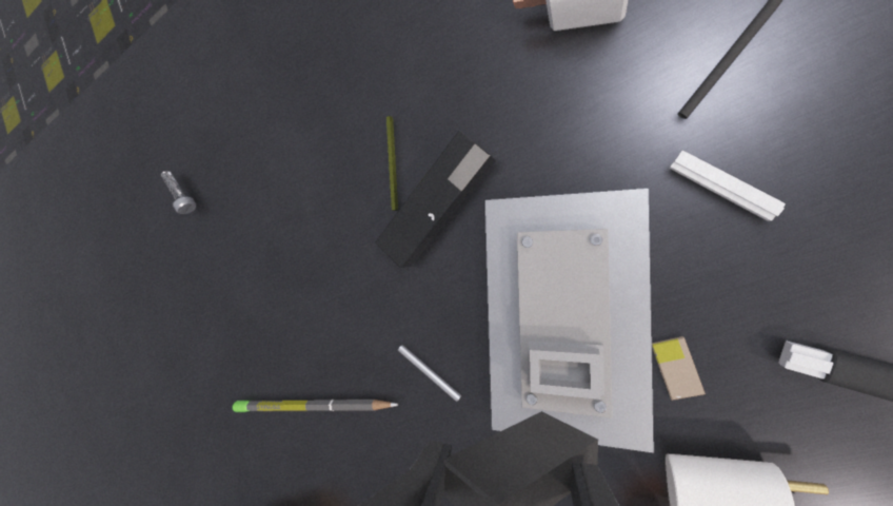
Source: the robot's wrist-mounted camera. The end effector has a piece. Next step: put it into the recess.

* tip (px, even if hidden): x=569, y=439
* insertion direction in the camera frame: [0.34, -0.03, 0.94]
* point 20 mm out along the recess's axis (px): x=561, y=389
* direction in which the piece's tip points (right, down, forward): [0.79, -0.05, 0.61]
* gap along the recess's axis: 51 mm
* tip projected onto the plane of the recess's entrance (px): x=573, y=387
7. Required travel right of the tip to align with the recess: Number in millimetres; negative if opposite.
-5
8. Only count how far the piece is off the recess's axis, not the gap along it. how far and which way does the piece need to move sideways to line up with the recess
5 mm left
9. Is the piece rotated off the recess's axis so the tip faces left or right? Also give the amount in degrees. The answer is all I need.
right, 31°
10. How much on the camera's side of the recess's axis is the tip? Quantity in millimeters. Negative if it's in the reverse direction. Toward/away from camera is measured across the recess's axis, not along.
-6
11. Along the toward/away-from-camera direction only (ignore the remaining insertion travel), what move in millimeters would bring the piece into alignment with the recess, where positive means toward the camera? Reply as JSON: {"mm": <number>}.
{"mm": 6}
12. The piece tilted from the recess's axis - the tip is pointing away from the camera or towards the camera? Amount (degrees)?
towards, 6°
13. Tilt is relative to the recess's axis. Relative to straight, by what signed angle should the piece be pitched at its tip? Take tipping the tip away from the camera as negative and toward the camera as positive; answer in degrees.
-6°
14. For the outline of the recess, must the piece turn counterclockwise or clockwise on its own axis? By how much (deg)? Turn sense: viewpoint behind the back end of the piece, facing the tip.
counterclockwise, 4°
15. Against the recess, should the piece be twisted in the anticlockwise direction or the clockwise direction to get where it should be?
anticlockwise
